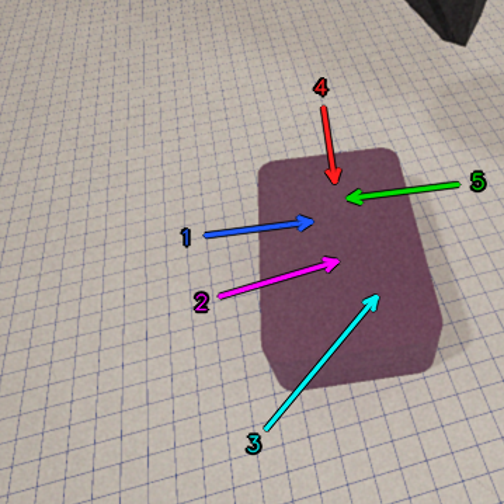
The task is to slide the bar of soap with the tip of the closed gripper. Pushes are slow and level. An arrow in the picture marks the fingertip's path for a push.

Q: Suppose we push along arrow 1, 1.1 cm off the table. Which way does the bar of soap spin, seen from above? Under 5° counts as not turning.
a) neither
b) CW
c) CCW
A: b

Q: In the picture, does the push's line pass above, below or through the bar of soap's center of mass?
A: Above it

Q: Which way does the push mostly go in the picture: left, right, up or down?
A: right

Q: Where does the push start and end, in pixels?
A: From [205, 235] to [310, 221]
